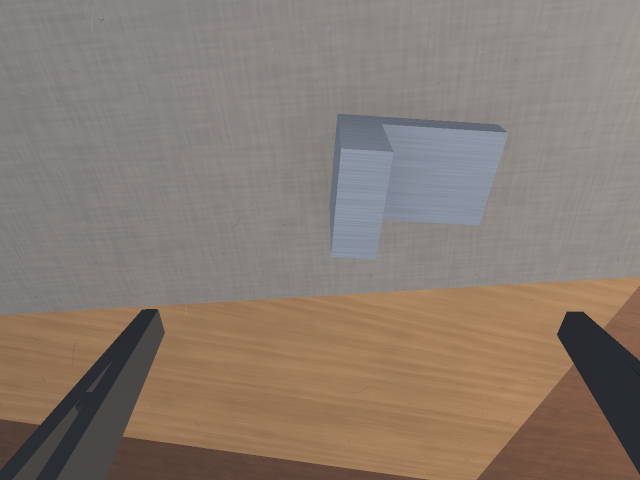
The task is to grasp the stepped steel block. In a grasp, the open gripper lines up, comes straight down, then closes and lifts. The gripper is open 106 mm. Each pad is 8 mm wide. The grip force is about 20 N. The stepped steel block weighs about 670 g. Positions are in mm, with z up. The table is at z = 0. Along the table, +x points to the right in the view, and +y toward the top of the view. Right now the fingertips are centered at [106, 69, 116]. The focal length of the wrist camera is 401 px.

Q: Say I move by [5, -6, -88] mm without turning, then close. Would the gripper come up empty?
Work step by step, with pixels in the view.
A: Open fingertips: [240, 196] and [471, 197]
Their height above the table: 28 mm
Way in: clear.
The fingers overlap it by 22 mm from their tips.
Width at the pads: 20 mm
Once gripped, the pads press on it head-on.
Weight: about 670 g
Center of mass: [390, 178], 18 mm horizontally from the middle of where it's gripped
The pads can hold that.
Answer: No.
